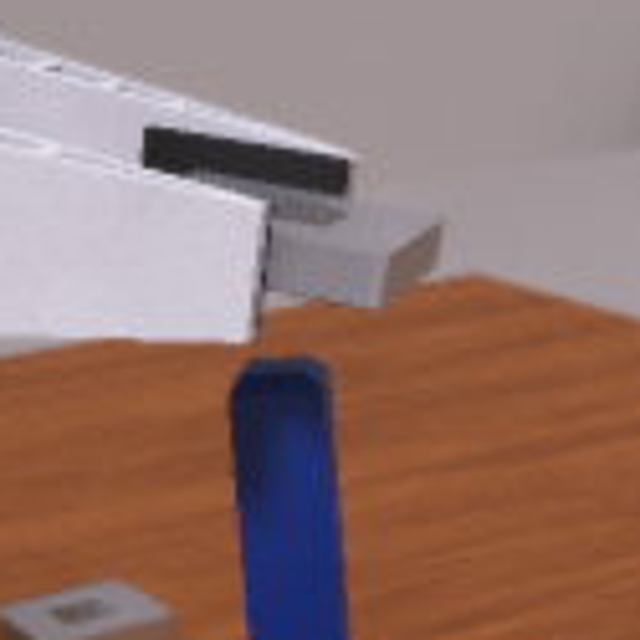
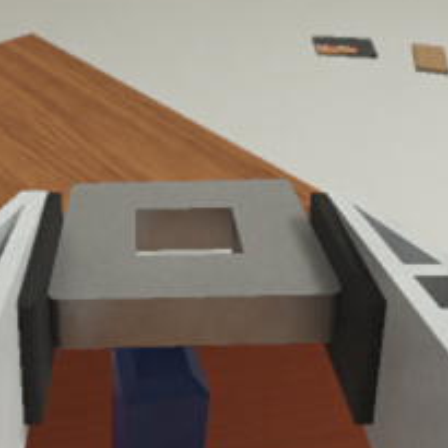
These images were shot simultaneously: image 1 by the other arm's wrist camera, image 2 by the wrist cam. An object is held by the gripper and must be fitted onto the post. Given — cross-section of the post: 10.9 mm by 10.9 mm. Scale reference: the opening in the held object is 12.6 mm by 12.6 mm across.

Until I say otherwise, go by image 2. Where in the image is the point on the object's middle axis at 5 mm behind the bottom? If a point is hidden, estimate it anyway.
x=186, y=238

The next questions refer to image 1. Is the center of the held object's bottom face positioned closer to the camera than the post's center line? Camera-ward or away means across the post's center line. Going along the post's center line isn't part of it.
yes

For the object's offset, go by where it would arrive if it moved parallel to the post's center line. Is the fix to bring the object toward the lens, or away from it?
Away from the lens, 3.4 mm.

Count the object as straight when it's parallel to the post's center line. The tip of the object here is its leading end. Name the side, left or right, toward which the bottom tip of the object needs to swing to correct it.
right

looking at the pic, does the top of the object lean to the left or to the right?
right

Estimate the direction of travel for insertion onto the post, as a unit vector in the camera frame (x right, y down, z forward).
[0.07, 0.96, 0.27]

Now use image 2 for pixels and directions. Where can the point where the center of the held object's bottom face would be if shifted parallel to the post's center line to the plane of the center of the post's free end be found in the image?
x=181, y=345

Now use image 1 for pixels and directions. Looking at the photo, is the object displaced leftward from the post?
No

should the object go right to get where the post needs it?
no

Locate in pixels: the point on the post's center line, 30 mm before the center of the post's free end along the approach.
x=256, y=102

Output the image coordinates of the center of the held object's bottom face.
x=278, y=263

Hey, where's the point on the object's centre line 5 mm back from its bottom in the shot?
x=284, y=220

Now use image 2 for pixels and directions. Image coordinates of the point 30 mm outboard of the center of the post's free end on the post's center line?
x=169, y=163

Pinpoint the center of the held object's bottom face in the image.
x=186, y=274

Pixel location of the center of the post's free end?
x=159, y=355

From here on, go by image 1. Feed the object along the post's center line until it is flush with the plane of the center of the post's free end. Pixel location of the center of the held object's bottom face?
x=286, y=370

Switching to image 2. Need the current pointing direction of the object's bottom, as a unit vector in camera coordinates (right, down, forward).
[0.02, 0.96, 0.29]

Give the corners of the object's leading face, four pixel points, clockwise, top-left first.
x=74, y=222, x=287, y=218, x=341, y=345, x=49, y=350

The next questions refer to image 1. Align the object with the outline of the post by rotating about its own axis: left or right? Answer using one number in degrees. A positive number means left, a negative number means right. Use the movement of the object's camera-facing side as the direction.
-10.4

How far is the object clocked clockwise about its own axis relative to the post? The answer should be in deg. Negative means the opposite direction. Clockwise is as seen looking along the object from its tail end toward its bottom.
10.4

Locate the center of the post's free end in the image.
x=278, y=364

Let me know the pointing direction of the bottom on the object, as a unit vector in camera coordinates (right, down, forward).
[-0.14, 0.95, 0.27]

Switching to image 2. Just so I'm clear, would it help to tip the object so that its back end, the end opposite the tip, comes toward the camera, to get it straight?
Yes

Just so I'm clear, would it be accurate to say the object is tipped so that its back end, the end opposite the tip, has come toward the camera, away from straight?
No

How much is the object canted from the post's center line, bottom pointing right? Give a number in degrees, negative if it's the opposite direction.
3.7

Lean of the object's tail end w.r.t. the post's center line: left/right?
left

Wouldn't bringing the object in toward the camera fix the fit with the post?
Yes

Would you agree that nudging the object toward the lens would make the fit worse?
No
